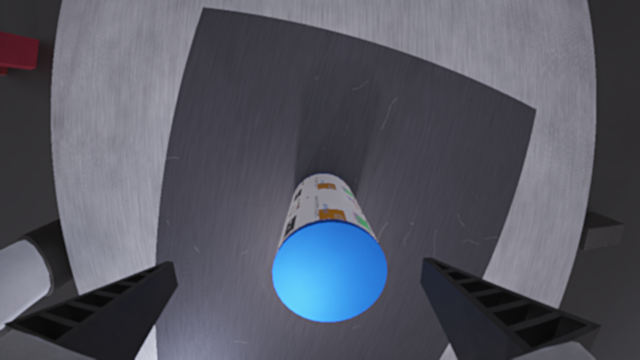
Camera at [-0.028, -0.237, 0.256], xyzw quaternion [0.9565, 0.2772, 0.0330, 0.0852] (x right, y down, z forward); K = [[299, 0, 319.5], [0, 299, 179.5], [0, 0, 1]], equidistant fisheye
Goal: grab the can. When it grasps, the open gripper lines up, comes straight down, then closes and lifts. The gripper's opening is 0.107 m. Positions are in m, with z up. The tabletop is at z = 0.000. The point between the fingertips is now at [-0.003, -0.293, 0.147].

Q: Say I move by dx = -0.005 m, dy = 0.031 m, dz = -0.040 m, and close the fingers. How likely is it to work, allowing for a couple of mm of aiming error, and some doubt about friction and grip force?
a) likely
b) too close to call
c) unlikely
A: c

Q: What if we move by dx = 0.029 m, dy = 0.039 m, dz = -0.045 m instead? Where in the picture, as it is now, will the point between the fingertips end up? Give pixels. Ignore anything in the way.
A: [382, 206]

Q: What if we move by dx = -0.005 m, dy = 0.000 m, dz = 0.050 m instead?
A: [268, 358]

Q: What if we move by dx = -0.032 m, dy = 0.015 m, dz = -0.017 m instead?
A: [251, 198]

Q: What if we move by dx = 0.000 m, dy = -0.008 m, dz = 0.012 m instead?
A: [282, 307]
